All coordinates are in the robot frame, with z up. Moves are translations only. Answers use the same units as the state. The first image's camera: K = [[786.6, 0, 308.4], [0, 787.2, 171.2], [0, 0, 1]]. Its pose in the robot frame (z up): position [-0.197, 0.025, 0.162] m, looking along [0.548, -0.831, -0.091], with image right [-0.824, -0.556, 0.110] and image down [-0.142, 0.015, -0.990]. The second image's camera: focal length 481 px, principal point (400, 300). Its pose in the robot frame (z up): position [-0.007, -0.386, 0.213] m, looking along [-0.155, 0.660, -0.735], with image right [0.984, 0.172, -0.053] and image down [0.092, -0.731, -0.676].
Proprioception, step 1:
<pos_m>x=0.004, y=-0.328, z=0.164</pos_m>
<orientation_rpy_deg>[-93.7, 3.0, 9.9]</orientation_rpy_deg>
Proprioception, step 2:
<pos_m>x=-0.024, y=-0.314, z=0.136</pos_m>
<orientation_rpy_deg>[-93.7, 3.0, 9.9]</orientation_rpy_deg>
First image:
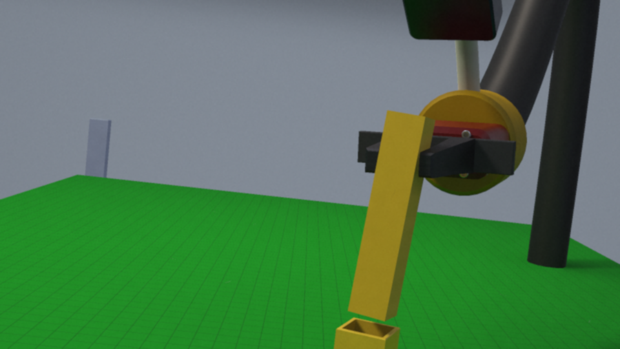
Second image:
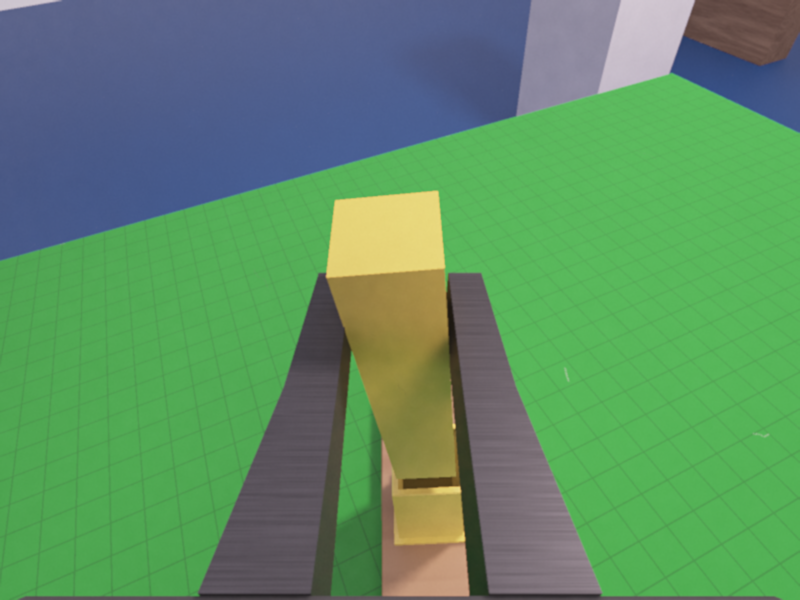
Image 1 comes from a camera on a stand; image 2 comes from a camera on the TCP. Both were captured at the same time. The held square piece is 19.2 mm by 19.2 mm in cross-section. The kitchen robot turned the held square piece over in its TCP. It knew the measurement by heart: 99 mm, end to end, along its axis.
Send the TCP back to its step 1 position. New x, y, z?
x=0.004, y=-0.328, z=0.164

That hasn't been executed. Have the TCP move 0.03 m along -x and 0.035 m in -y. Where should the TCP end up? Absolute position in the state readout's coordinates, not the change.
x=-0.054, y=-0.349, z=0.136
